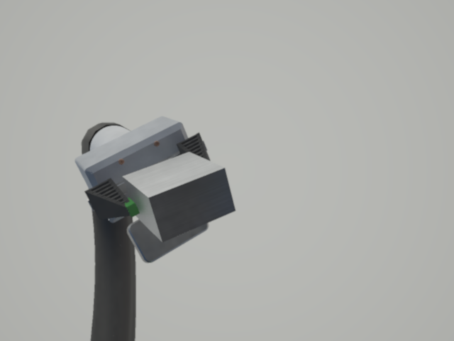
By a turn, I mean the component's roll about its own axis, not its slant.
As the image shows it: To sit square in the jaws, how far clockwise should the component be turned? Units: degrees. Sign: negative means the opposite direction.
-7
